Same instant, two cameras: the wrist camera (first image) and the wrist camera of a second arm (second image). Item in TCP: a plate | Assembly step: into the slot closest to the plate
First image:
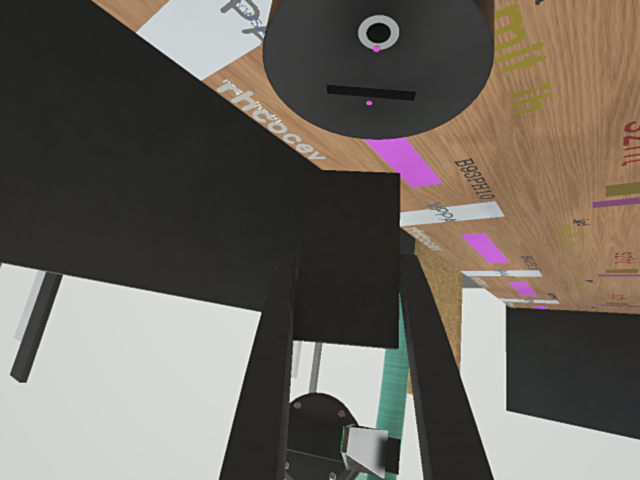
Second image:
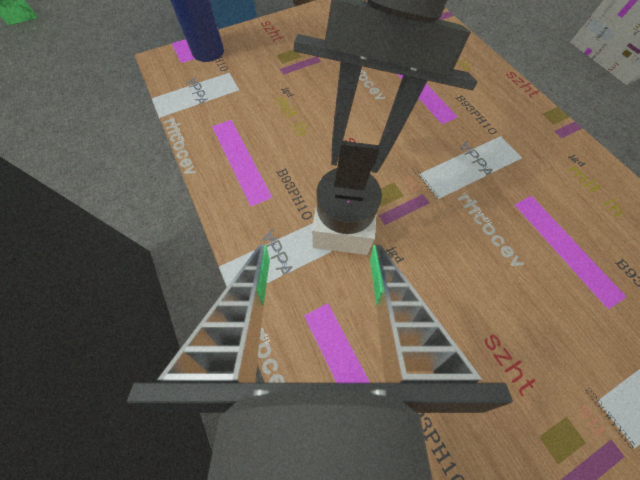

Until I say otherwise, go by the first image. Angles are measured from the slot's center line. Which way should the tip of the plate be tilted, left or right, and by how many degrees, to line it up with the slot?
Right, 3 degrees

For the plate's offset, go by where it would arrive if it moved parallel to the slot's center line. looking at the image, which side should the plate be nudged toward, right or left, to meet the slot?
right

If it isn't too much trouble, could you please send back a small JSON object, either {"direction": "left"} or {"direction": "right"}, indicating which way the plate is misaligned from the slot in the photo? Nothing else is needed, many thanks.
{"direction": "left"}

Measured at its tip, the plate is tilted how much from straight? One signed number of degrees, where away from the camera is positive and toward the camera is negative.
+5°

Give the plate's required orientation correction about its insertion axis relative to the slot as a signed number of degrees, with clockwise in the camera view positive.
2°

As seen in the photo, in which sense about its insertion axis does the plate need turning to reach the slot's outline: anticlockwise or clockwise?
clockwise

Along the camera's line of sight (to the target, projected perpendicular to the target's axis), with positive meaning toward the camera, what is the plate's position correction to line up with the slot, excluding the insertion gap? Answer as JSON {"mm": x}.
{"mm": 5.5}

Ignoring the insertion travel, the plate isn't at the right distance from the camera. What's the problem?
It's too far from the camera.

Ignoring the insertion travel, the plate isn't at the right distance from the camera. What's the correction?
Bring it closer to the camera.
